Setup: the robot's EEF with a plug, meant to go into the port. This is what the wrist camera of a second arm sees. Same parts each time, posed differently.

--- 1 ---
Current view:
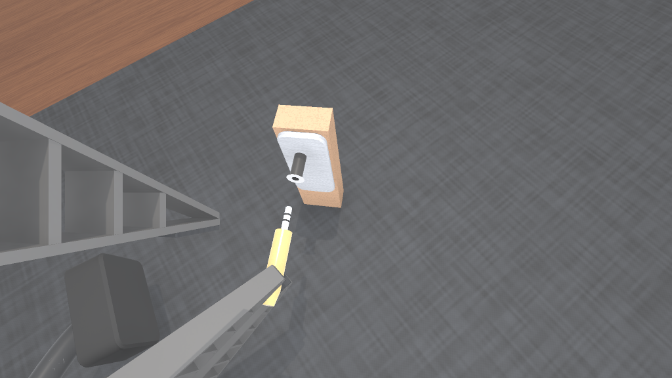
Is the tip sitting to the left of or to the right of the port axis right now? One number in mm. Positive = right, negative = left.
0.0
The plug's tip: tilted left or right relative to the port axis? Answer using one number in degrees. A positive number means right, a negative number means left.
-0.5
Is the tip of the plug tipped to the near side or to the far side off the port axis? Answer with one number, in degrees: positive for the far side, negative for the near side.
0.6
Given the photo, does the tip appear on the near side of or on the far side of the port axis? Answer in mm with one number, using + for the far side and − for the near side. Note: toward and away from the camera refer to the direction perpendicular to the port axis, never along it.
0.0
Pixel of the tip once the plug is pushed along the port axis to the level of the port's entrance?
(295, 178)
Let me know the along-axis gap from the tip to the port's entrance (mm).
17.1 mm

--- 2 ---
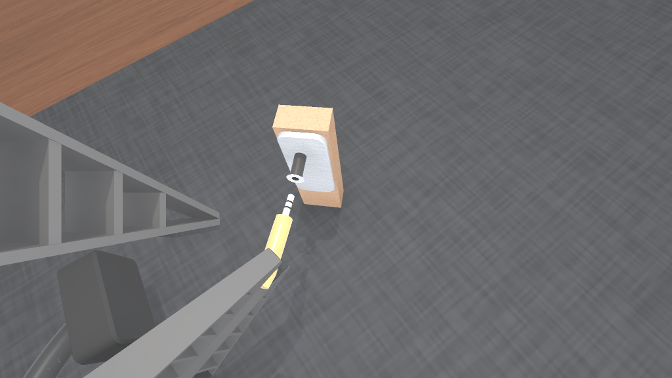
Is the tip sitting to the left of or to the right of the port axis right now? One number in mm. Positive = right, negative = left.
0.0
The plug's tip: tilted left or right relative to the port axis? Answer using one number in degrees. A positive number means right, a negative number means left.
4.4
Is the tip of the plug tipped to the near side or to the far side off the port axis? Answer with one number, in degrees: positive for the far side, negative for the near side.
4.2
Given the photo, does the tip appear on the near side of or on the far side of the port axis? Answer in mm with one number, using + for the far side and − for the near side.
-0.3
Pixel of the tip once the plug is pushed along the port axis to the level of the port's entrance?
(295, 178)
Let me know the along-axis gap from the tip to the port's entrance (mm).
10.3 mm

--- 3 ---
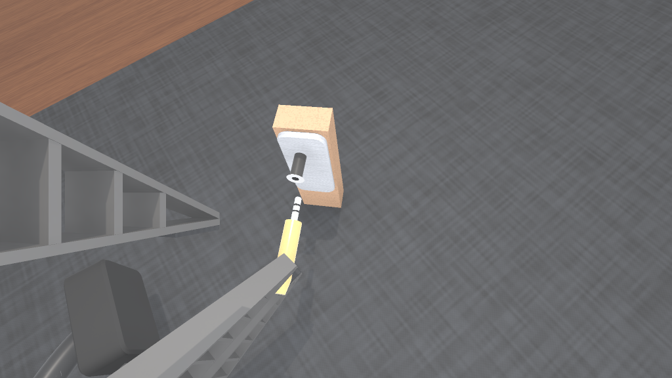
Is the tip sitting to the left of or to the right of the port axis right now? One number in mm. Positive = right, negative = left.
3.9
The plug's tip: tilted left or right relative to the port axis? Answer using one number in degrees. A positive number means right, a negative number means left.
-0.8
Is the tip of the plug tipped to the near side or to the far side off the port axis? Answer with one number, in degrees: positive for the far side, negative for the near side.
-2.5
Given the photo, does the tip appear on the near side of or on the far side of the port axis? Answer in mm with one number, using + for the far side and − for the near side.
-1.2
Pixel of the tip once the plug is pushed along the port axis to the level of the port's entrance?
(302, 179)
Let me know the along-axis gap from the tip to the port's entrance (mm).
11.2 mm

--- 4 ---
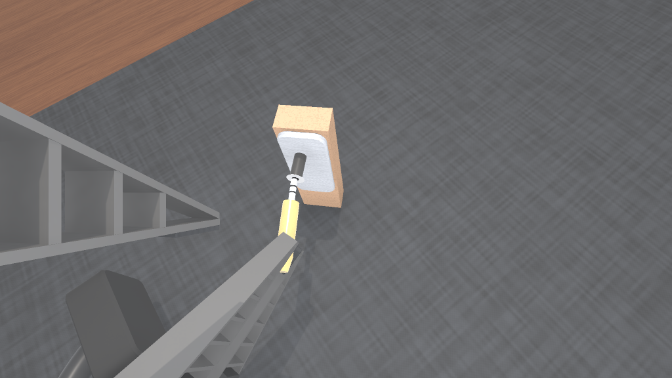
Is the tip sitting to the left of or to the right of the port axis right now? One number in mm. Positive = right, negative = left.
-0.6
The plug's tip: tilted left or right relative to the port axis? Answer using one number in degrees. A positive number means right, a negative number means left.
-4.7
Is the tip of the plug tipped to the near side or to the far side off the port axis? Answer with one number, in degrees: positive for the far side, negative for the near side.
-0.7
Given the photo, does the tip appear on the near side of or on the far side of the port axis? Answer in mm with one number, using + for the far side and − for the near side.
-1.4
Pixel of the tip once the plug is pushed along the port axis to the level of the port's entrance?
(294, 177)
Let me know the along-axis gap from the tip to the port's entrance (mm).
1.1 mm

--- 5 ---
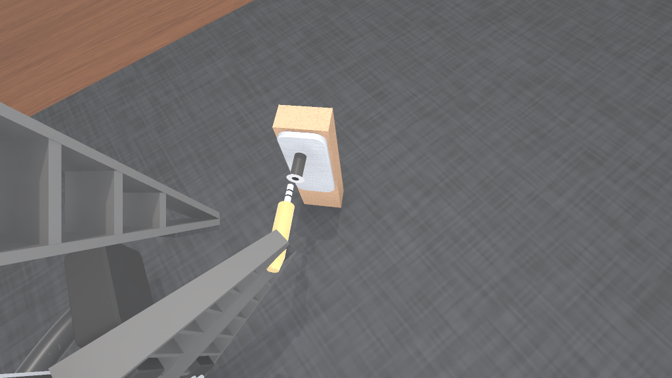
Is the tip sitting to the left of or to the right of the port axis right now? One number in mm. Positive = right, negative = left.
-1.7
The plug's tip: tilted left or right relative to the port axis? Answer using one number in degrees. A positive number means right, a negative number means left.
-0.9
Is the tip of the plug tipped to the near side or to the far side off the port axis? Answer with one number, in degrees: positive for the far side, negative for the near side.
11.0
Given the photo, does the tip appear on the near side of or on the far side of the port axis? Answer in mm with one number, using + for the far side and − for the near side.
2.9
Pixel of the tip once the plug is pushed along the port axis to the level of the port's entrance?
(291, 180)
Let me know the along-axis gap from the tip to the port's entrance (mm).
3.0 mm

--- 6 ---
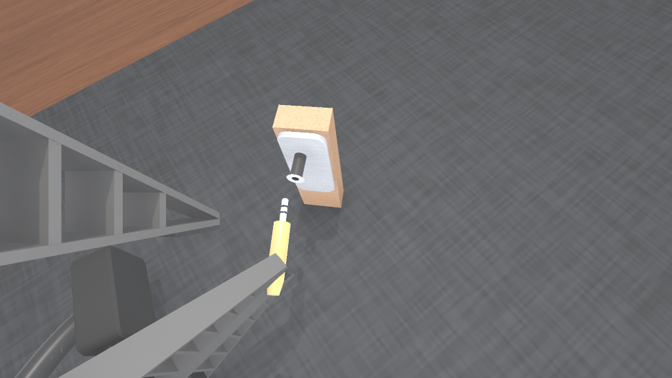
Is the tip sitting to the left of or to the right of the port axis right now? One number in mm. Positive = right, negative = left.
-2.9
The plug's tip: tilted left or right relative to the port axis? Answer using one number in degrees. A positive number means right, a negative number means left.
-5.5
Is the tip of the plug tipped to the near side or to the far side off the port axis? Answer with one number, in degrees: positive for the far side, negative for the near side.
-1.0
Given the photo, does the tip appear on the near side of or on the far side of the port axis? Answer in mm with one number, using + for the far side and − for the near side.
2.4
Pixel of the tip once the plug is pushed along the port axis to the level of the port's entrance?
(289, 179)
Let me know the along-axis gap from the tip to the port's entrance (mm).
12.1 mm

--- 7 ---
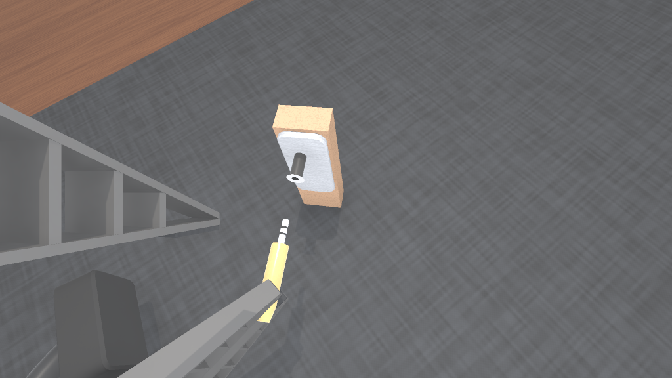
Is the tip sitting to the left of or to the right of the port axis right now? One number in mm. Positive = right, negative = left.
0.0
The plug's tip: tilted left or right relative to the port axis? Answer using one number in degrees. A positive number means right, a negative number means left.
0.0
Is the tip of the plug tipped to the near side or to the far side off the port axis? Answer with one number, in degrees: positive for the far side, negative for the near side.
0.0
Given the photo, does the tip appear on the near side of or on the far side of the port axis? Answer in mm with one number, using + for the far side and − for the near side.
0.0
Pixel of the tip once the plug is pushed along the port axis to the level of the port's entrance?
(295, 178)
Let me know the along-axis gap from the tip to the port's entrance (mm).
24.4 mm

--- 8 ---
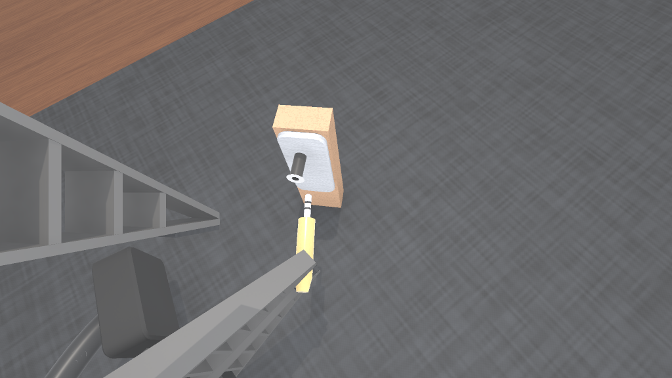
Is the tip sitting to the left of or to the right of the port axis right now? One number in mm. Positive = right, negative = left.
8.8
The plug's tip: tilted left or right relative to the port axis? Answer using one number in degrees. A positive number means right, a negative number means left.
-7.3
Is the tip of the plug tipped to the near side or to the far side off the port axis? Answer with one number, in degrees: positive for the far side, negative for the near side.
-2.0
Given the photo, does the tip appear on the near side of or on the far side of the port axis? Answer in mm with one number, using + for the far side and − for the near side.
-2.5
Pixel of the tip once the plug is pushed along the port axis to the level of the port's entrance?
(311, 180)
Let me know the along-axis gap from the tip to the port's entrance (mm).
9.0 mm
